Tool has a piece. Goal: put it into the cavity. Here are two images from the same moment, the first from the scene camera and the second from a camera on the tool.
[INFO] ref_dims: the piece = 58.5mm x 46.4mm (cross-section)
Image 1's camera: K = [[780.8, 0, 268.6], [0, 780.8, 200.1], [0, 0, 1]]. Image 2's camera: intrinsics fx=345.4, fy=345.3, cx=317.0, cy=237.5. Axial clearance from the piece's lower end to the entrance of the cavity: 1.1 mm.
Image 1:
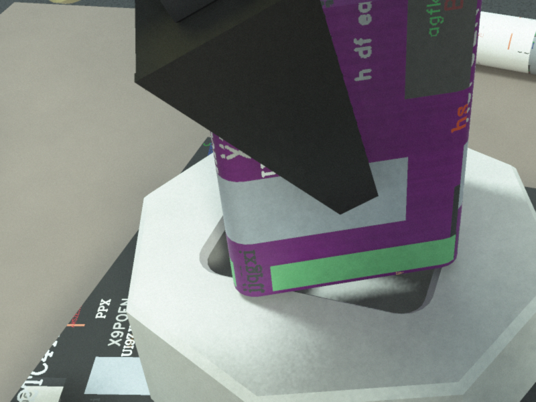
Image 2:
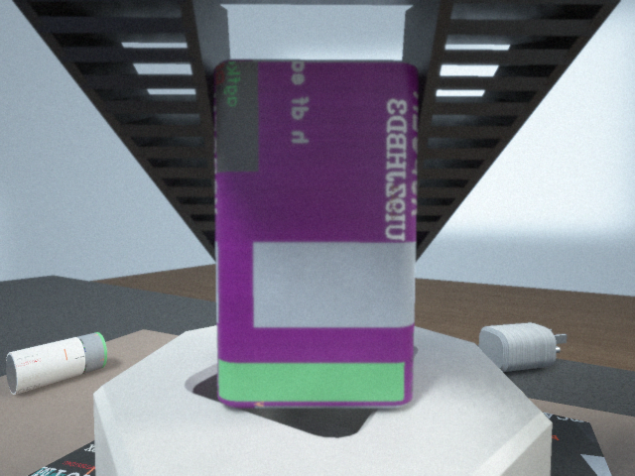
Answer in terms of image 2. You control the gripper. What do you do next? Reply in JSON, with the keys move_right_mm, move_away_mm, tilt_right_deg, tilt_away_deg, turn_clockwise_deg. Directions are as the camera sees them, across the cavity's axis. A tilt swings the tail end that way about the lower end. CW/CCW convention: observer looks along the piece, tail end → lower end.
{"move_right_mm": -0.1, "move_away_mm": -0.2, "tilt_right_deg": 0, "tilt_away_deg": 0, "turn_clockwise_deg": 29}
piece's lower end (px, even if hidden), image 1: (332, 225)
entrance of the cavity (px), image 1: (331, 228)
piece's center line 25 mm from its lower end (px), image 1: (329, 152)
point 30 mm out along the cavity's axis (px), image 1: (328, 139)
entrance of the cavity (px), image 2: (315, 362)
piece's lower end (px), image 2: (315, 358)
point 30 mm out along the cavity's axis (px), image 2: (315, 264)
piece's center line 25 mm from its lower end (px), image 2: (315, 277)
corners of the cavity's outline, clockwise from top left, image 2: (181, 384), (300, 325), (415, 345), (346, 439)
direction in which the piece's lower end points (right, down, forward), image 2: [0.00, 1.00, 0.05]
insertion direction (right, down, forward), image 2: [0.00, 1.00, 0.05]
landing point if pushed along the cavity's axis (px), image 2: (315, 361)
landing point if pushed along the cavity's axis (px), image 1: (332, 228)
